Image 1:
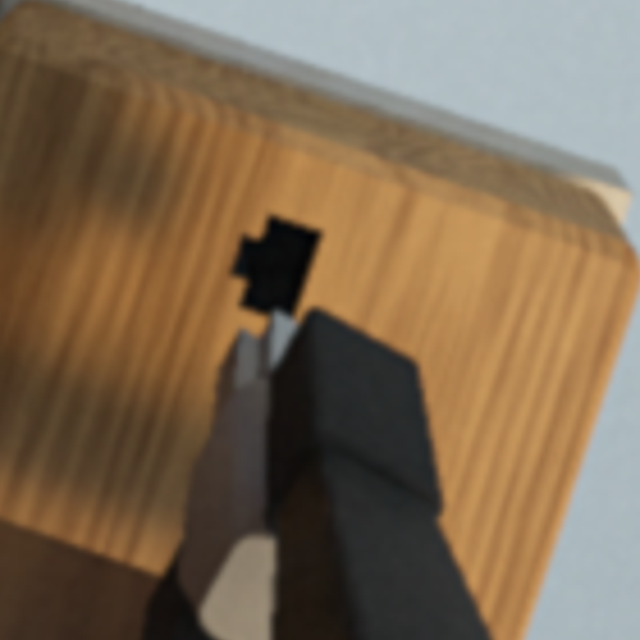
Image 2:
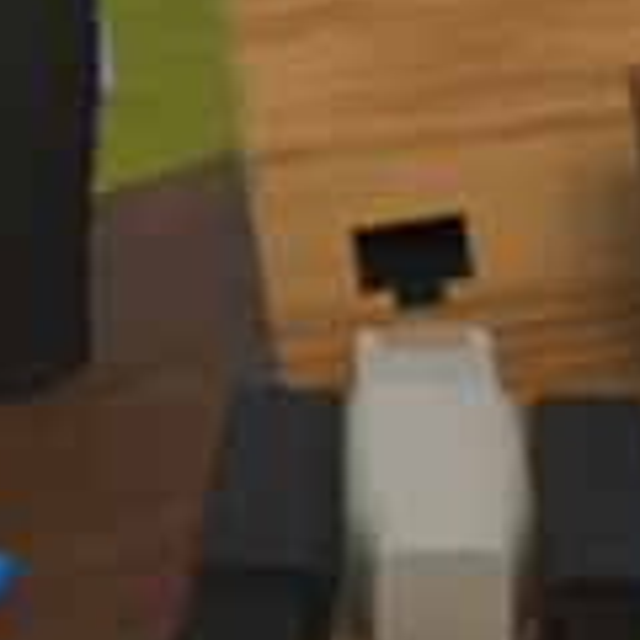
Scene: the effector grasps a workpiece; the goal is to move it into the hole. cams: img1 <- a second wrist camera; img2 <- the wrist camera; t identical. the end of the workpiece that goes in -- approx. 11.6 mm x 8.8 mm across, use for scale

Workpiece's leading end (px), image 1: [275, 371]
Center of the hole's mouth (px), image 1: [280, 269]
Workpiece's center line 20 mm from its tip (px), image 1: [270, 491]
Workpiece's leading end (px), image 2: [421, 365]
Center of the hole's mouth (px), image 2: [412, 253]
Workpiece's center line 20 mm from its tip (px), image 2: [433, 493]
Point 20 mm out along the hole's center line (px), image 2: [409, 351]
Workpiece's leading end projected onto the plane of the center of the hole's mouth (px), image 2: [424, 251]
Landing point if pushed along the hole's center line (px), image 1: [277, 279]

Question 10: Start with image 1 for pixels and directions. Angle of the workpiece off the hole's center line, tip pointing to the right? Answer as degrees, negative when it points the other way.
1

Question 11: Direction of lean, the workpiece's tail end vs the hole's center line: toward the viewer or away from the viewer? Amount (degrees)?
3° away

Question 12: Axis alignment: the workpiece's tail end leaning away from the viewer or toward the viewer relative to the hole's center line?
Away

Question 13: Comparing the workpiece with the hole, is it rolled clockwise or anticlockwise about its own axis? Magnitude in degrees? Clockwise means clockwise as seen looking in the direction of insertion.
10° clockwise

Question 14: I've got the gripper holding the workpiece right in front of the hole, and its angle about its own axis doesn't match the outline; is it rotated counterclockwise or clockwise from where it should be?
It's rotated 10° clockwise from where it should be.

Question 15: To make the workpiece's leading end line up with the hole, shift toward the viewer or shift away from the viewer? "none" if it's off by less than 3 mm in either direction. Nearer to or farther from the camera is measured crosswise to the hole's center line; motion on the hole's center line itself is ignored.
none
